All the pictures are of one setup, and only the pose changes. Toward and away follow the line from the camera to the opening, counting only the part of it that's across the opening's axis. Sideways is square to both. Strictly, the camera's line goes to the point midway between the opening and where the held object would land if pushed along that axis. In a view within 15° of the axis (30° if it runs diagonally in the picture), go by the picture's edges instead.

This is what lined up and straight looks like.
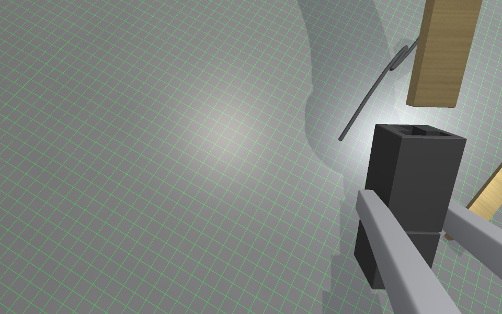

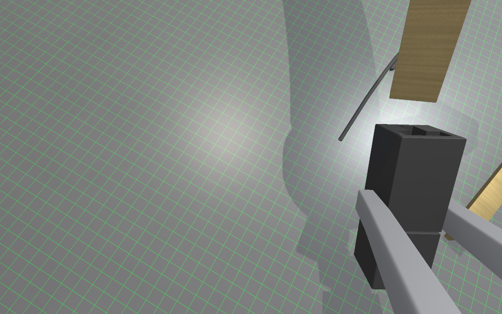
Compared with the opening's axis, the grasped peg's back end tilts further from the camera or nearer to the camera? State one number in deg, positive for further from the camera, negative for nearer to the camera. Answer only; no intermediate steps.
-23
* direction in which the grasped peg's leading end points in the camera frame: [0.12, 0.76, 0.64]

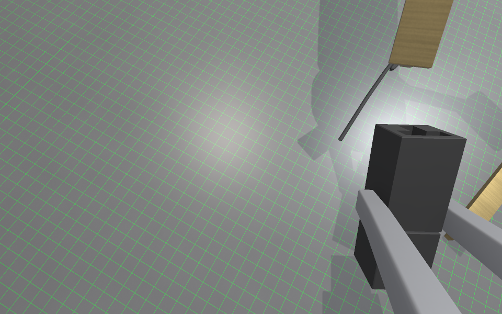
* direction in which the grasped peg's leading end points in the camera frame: [-0.13, 0.94, 0.31]

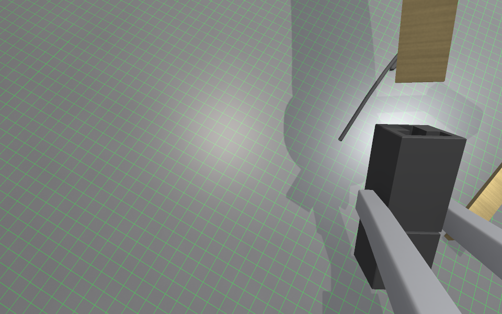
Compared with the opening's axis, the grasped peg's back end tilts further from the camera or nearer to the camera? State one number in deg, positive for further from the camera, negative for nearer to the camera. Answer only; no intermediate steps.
-10
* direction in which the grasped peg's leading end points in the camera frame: [0.12, 0.90, 0.41]
